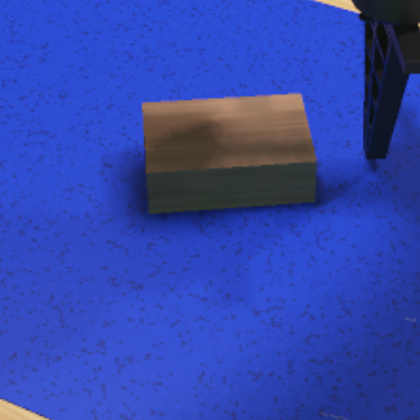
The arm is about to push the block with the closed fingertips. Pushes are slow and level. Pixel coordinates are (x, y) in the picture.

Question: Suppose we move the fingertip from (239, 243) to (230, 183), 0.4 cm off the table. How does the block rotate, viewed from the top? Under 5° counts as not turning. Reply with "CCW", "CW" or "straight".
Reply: straight
